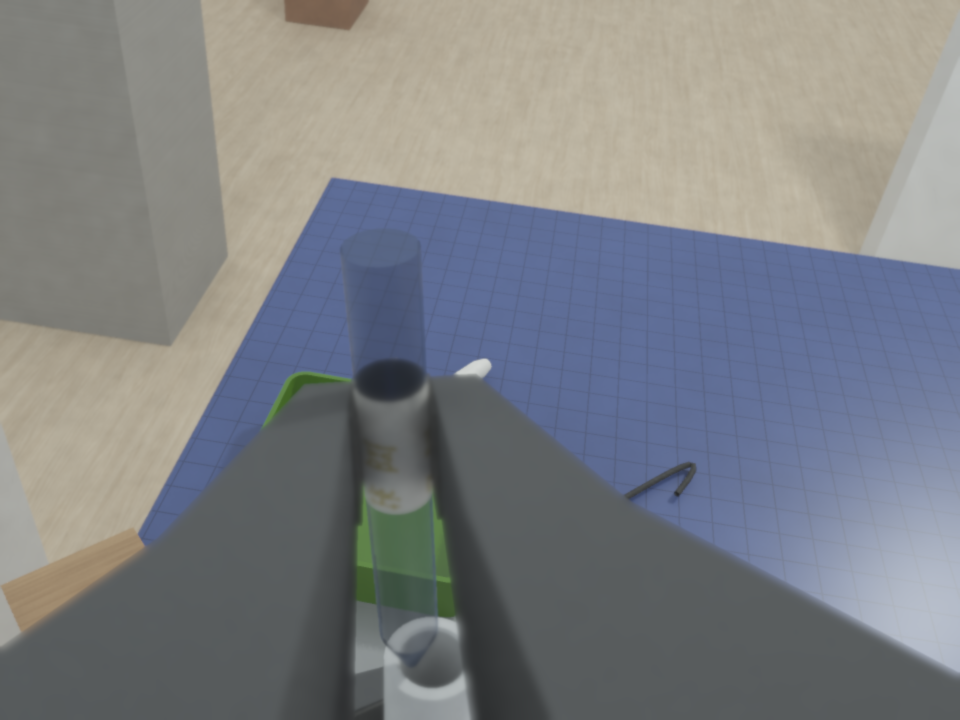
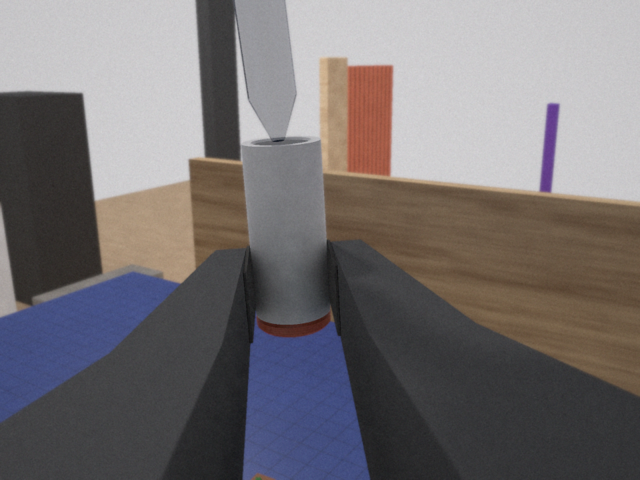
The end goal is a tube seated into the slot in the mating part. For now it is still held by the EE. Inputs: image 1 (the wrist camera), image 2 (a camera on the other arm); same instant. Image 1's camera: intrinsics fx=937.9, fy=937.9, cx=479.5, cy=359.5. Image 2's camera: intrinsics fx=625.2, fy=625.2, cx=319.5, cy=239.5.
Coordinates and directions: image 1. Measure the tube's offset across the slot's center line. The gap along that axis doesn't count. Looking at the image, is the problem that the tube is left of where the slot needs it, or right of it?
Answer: It's left of it.
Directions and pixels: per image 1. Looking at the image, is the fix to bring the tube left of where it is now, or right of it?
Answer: The fix is to bring it right.
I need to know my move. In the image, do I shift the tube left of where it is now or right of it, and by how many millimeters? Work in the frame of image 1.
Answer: Right of it, 3.0 mm
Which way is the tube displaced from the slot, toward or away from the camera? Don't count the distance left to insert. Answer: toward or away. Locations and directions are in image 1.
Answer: toward
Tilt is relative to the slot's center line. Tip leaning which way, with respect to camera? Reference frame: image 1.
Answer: Toward the camera.
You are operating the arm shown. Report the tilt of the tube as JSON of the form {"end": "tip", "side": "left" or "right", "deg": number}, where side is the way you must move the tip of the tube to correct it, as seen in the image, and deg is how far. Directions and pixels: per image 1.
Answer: {"end": "tip", "side": "left", "deg": 4}
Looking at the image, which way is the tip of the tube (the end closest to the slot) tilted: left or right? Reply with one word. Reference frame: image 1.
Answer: right
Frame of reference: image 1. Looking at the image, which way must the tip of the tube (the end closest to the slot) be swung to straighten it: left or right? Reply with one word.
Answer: left
